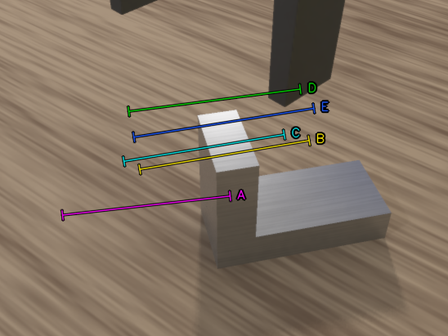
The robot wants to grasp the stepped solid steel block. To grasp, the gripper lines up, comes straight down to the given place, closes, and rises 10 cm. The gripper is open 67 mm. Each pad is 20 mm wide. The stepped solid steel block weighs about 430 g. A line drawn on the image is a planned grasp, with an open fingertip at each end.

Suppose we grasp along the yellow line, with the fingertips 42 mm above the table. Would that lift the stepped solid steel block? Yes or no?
Yes
